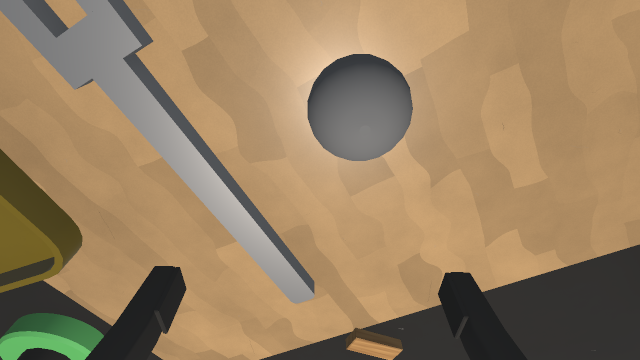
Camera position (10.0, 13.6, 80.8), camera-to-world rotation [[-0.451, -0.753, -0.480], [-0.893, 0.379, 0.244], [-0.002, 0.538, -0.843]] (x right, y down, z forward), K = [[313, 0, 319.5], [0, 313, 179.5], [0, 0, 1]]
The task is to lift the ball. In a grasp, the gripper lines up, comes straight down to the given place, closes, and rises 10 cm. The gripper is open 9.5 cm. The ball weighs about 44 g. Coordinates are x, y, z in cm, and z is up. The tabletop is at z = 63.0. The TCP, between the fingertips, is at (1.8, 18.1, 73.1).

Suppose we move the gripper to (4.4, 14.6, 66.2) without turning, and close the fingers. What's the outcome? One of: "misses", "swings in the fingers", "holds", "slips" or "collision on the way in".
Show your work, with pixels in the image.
Open fingertips: (257, 110) and (451, 116)
Their height above the table: 3.2 cm
Way in: clear.
The fingers overlap it by 2.0 cm from their tips.
Width at the pads: 4.9 cm
Once gripped, the pads press on it about 10° from head-on.
Weight: about 44 g
Center of mass: (358, 109), 0.1 cm horizontally from the middle of where it's gripped
The pads can hold that.
Answer: holds

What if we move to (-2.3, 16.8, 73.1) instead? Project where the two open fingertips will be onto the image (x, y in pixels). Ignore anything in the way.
(271, 328) and (495, 332)

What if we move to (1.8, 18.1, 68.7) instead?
(216, 205) and (412, 210)

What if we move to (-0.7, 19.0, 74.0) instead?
(200, 342) and (442, 346)
